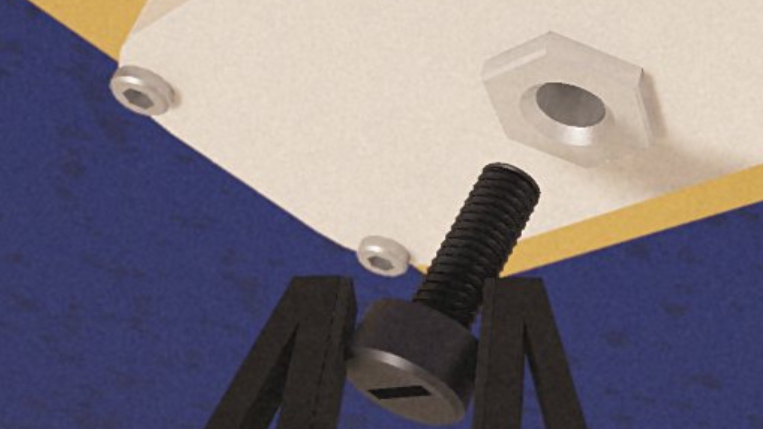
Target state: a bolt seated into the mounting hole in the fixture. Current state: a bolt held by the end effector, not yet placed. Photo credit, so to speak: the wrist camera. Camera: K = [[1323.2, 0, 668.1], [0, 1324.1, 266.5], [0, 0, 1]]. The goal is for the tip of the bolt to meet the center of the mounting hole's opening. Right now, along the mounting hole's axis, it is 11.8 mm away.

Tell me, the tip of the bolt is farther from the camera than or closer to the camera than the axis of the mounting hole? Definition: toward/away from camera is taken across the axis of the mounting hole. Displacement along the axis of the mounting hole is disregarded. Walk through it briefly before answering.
Leading end at (512, 181), mounting hole at (567, 114)
Gap along the axis ≈ 11.8 mm
Pushed straight in, it lands at (544, 83)
Its miss has a component of 22.2 px closer to the camera
Scale that way ≈ 6.1 px/mm
Offset = 22.2 / 6.1 = 3.6 mm
So: closer
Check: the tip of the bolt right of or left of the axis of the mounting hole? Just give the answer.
left
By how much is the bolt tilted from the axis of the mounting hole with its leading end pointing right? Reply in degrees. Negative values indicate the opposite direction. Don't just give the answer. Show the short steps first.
Leading end at (512, 181)
20 mm back along its center line: (415, 362)
If it were straight, that would be at (450, 372)
The difference has a component of 36.4 px left
At about 12.0 px/mm, that's 36.4 / 12.0 = 3.0 mm
Its rear end leans asin(3.0 / 20) = 9° that way, so its leading end points right
So: 9
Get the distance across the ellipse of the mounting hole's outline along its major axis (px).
73 px
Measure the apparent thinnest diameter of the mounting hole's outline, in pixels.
42 px
